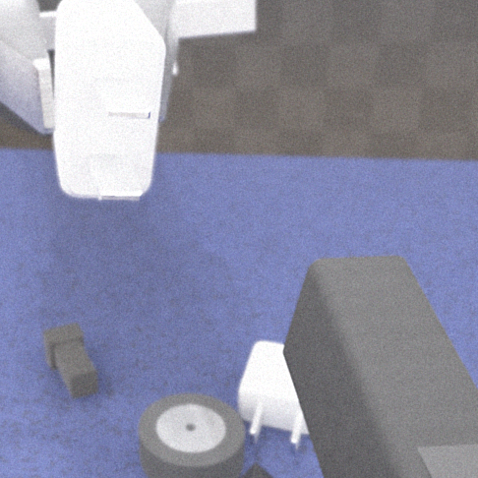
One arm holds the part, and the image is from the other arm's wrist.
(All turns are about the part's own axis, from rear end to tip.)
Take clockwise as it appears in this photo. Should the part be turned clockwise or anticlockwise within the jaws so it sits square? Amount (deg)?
anticlockwise, 8 degrees

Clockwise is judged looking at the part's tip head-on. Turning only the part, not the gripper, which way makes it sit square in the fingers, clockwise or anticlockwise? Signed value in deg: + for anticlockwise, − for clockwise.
+8
